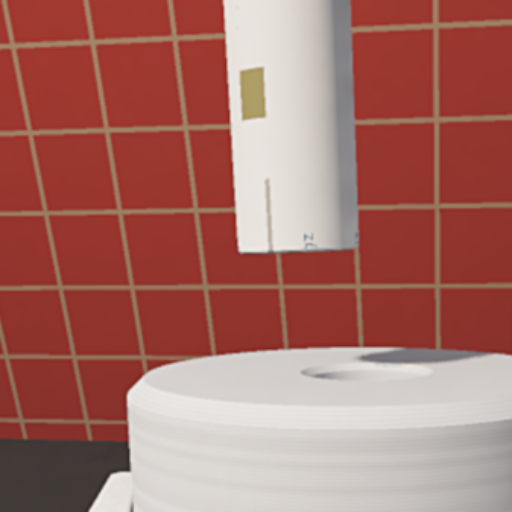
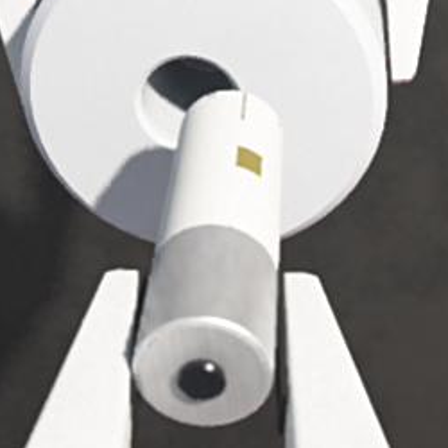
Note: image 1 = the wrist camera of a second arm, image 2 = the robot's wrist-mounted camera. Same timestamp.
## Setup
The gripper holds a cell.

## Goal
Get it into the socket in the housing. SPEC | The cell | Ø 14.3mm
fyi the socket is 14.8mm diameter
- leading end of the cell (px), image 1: (298, 251)
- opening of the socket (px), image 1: (366, 371)
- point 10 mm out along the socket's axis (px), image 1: (366, 290)
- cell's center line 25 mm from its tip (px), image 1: (288, 29)
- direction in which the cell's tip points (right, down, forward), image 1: [0.04, 0.98, 0.20]
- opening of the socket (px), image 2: (188, 105)
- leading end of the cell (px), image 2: (231, 136)
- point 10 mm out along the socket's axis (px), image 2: (180, 137)
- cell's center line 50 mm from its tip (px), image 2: (202, 375)
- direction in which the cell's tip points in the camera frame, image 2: [0.09, -0.55, 0.83]
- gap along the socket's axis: 14.7 mm
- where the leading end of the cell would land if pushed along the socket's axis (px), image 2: (239, 88)
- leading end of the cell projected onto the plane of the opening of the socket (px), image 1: (301, 374)
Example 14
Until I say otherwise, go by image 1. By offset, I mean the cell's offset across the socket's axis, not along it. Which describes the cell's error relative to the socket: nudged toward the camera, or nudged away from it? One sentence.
It's nudged toward the camera.
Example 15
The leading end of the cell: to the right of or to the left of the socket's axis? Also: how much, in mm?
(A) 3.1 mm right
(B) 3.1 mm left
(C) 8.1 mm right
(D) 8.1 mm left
D
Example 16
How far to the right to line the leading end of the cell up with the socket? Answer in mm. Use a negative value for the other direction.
8.1
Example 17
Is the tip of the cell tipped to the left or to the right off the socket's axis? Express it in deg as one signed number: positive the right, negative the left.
2
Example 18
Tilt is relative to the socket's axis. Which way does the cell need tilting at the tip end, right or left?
Left
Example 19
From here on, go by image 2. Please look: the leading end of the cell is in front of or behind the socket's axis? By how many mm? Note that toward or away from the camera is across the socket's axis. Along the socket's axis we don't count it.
in front, 4.6 mm
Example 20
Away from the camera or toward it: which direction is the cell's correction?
Away from the camera.
